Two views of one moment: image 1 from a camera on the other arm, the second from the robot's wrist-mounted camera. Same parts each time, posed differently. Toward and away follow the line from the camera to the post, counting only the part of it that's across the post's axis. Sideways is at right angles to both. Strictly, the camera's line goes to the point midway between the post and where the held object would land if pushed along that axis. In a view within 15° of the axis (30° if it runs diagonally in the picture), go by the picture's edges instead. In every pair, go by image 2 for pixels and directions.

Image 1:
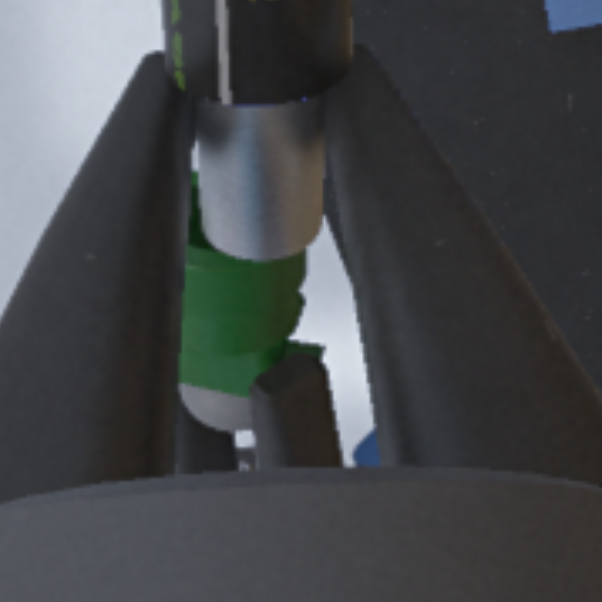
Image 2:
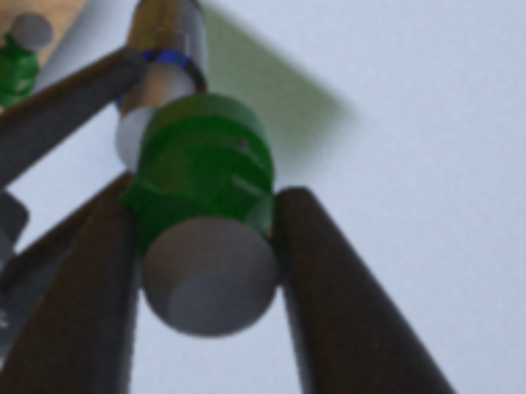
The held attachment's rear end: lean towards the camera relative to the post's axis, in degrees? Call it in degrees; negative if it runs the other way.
0

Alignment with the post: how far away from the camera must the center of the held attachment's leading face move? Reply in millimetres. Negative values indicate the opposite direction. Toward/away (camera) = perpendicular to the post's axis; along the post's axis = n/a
1.3

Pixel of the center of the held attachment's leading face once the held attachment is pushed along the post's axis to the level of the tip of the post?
(203, 139)

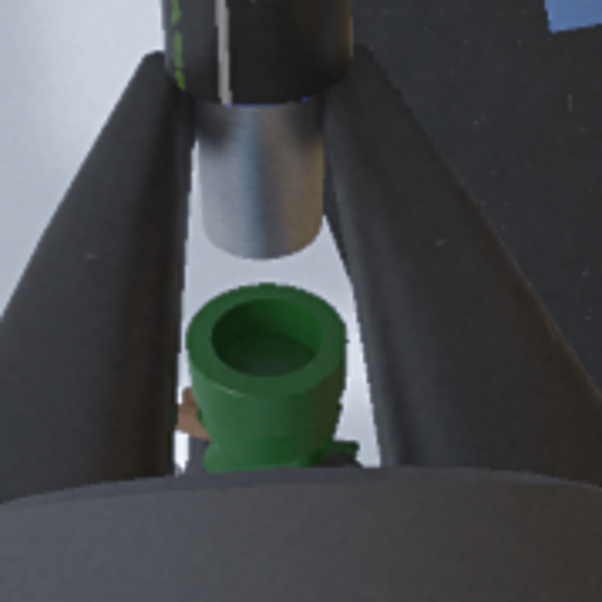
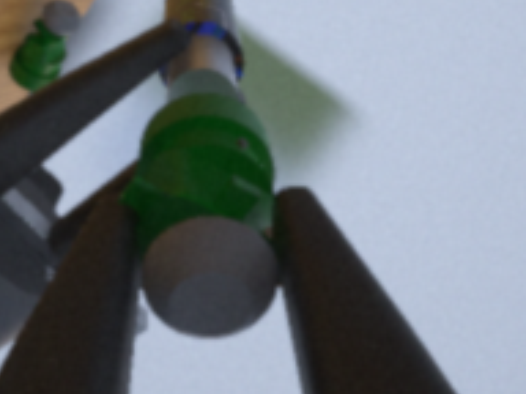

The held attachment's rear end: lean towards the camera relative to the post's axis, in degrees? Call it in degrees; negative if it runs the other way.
0

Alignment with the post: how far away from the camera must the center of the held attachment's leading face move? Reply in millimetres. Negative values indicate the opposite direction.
0.0

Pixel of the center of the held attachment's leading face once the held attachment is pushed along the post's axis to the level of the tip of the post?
(202, 102)

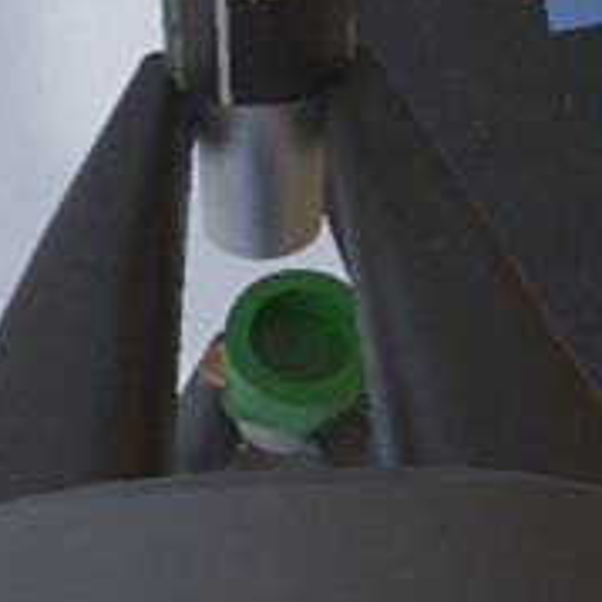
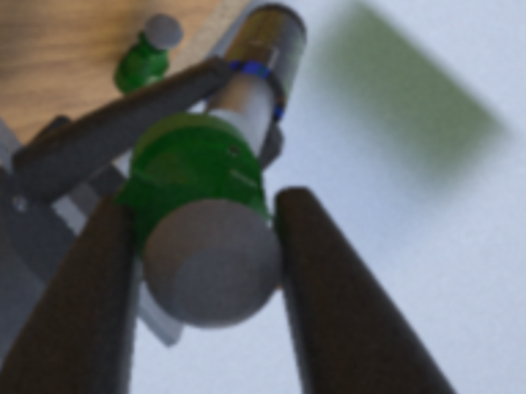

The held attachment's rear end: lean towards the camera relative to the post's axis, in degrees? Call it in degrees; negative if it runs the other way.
16

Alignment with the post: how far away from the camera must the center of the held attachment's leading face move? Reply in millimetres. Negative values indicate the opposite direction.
6.6

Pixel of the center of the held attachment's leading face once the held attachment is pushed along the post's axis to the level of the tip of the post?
(221, 115)

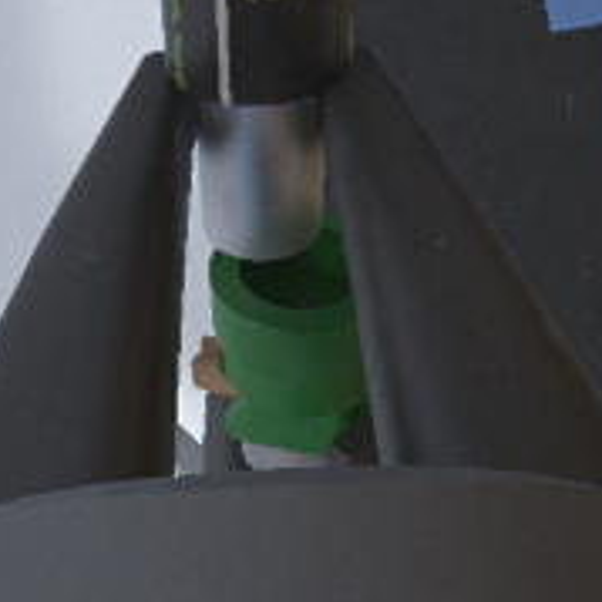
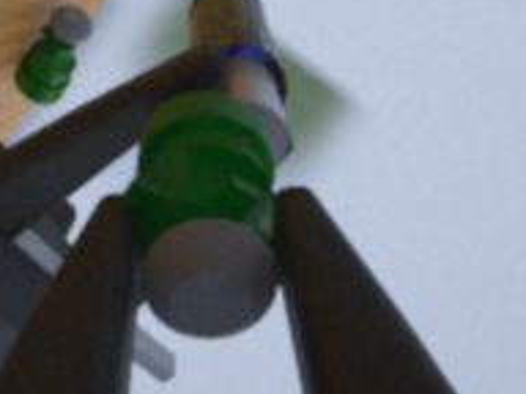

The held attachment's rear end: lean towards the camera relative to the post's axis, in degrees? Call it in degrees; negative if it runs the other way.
0

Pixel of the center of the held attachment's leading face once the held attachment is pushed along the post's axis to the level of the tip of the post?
(204, 144)
